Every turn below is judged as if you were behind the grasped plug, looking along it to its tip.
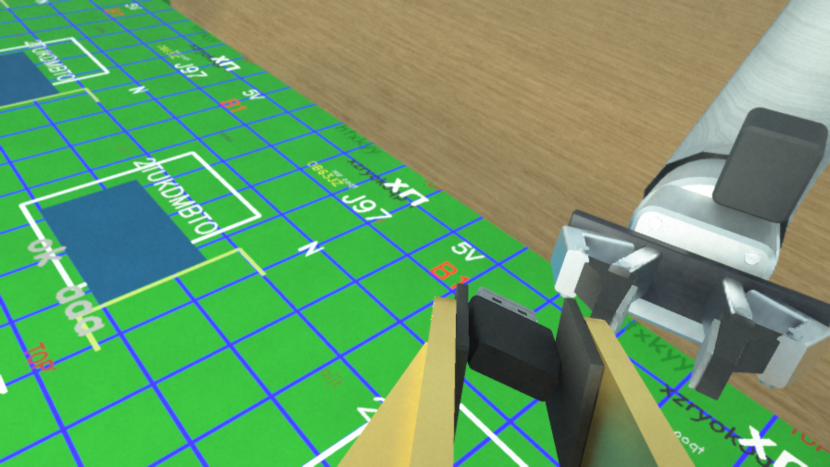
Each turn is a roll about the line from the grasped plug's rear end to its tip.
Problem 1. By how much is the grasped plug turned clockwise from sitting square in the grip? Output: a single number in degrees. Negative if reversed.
19
